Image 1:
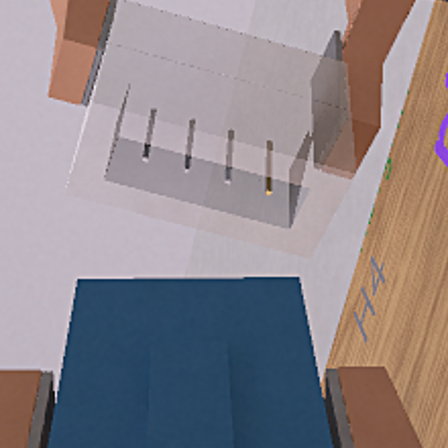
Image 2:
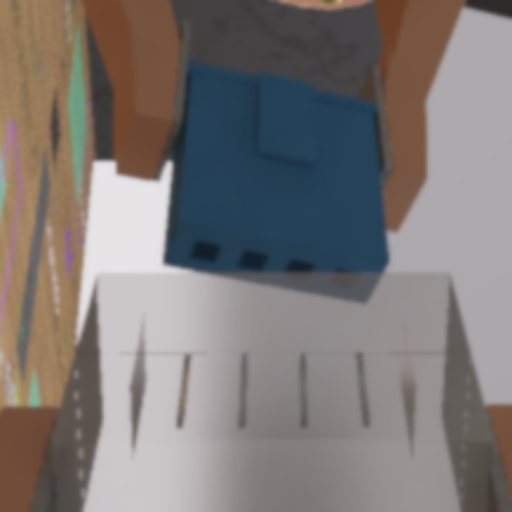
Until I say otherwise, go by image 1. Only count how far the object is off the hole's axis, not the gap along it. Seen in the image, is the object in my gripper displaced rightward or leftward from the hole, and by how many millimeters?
Leftward, 0.7 mm

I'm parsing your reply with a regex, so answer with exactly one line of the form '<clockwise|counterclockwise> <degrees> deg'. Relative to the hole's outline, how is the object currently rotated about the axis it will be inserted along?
counterclockwise 17 deg

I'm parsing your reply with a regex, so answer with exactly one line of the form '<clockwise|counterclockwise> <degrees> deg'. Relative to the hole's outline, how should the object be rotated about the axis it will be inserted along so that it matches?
clockwise 17 deg

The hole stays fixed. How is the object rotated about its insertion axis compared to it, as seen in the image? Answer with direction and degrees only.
counterclockwise 17 degrees

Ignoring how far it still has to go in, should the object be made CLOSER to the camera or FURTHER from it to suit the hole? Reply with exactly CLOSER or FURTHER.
CLOSER

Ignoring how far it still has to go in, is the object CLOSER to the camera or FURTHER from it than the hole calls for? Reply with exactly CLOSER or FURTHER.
FURTHER

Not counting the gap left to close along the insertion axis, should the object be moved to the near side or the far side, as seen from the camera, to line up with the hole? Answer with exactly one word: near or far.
near

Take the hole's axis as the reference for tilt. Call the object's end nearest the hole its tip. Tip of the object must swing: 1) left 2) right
2

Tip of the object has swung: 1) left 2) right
1

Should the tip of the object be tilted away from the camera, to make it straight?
No
